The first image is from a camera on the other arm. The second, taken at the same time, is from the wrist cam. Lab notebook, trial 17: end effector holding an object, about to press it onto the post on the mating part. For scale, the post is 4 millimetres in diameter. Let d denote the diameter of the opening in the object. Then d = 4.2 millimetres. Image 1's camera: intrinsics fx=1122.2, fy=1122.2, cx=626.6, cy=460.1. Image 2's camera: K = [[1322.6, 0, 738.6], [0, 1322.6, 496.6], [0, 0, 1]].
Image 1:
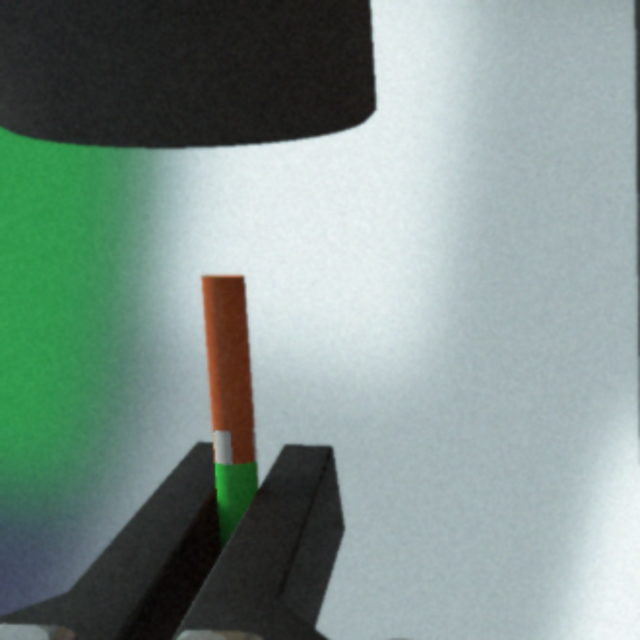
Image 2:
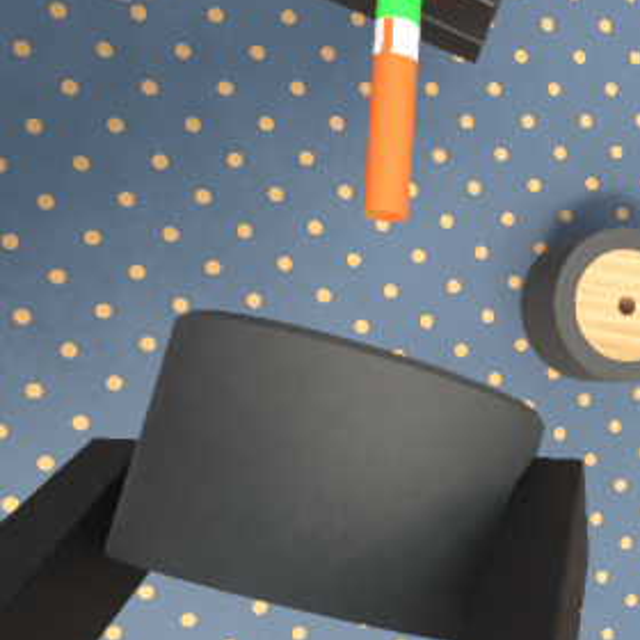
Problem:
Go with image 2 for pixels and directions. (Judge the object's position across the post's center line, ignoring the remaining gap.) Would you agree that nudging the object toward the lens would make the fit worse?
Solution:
Yes
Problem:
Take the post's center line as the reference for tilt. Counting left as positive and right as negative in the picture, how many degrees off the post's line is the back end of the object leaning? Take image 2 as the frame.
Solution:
12°
